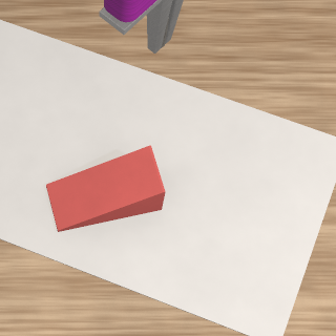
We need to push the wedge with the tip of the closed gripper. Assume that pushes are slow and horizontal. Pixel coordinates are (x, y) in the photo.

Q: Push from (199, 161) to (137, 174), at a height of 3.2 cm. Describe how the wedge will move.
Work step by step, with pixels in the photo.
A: In the photo, it goes mostly left.
The center of mass is at (118, 188). Projected to the push's height, it's at (119, 178).
The push's line passes through the center of mass.
Pushing left, through the center of mass, slides it with almost no turn.
Answer: It slides along with almost no turn.
